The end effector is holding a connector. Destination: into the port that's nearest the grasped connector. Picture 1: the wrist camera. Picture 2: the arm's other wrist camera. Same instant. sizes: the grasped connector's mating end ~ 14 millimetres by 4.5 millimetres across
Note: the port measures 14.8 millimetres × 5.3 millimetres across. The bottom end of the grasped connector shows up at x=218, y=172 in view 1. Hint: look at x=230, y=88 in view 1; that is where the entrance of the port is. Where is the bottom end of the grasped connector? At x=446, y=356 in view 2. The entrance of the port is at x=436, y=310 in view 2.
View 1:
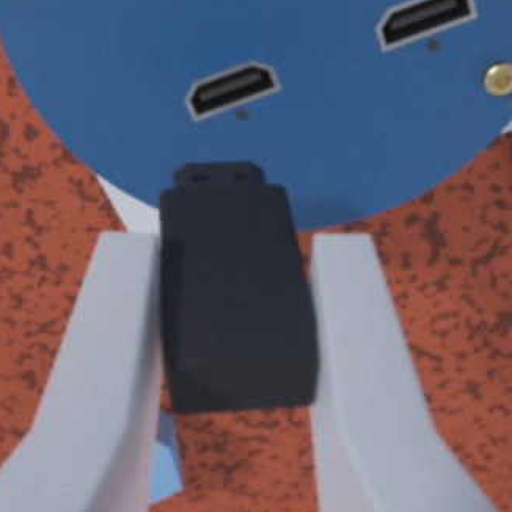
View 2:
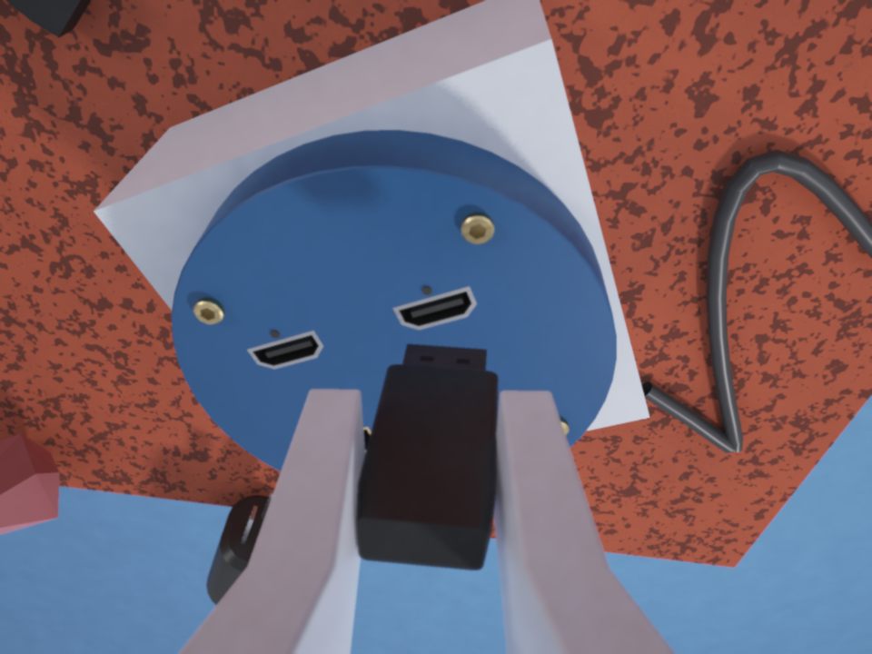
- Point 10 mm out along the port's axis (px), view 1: x=232, y=114
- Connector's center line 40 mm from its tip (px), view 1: x=243, y=385
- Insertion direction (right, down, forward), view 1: [-0.05, -0.50, 0.86]
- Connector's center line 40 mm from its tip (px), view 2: x=421, y=541
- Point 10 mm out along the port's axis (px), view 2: x=434, y=342
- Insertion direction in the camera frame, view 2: [0.05, -0.63, 0.77]
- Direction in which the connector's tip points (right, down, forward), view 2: [0.10, -0.55, 0.83]
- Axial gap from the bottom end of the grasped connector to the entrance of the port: 20 mm
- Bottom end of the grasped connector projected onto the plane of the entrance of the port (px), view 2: x=449, y=290
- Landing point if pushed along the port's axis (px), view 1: x=215, y=115
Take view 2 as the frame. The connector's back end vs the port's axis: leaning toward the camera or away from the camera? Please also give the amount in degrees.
Toward, 5°
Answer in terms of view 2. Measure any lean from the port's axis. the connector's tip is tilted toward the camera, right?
no
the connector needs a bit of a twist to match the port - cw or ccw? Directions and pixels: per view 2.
ccw
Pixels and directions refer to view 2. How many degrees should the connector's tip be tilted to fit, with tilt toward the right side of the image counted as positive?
-3°
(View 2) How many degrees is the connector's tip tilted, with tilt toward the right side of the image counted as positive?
3°
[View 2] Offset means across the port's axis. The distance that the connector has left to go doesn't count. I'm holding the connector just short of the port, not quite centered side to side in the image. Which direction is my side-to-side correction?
Leftward.
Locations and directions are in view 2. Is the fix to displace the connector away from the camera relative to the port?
Yes
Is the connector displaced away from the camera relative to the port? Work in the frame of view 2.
No
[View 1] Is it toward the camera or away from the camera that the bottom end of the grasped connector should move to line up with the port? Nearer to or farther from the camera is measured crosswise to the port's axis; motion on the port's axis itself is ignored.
Toward
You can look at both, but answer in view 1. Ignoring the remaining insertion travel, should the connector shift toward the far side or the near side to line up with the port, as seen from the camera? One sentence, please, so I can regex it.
It should shift toward the near side.
